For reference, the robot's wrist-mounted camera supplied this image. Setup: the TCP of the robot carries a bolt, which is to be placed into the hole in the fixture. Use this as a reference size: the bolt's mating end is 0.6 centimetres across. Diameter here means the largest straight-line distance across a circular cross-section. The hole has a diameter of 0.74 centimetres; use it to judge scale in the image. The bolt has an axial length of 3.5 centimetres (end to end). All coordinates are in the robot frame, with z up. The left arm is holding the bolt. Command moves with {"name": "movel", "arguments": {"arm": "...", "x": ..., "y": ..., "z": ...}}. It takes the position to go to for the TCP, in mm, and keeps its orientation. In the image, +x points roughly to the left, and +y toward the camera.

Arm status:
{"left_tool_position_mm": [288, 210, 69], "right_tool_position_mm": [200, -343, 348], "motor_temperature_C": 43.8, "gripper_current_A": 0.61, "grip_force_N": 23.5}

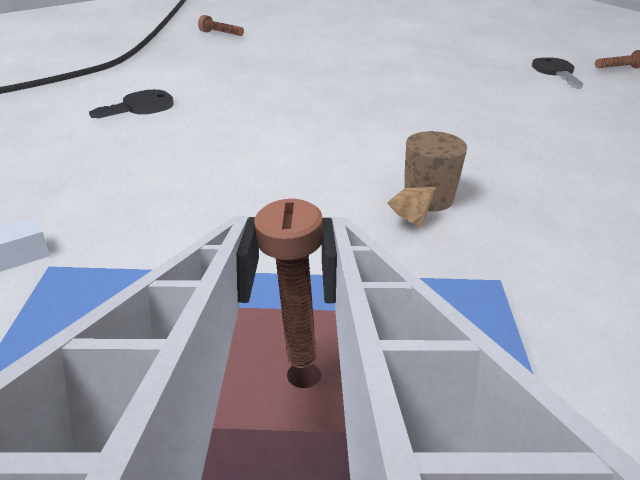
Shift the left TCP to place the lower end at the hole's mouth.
{"name": "movel", "arguments": {"arm": "left", "x": 288, "y": 207, "z": 61}}

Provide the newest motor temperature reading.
43.8 C
